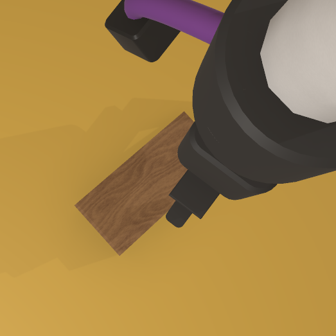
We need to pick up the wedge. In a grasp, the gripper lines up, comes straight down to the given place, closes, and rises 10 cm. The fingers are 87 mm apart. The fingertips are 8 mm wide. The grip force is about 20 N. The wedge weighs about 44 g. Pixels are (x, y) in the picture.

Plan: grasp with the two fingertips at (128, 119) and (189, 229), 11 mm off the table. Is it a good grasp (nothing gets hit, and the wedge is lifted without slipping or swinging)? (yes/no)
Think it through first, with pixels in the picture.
Way in: clear.
The fingers overlap it by 6 mm from their tips.
Width at the pads: 46 mm
Once gripped, the pads press on it about 15° from head-on.
Weight: about 44 g
Center of mass: (138, 194), 20 mm horizontally from the middle of where it's gripped
The pads can hold that.
Answer: yes
